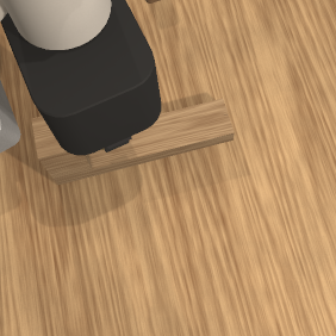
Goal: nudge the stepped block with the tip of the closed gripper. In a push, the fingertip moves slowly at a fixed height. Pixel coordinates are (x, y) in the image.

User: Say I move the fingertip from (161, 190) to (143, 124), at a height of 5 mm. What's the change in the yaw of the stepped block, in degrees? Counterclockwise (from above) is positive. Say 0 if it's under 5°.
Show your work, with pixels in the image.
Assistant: In the image, it goes mostly up.
The center of mass is at (112, 142). Projected to the push's height, it's at (115, 149).
The push's line passes right of the center of mass.
Pushing up, right of the center of mass, turns it counterclockwise.
Answer: 34
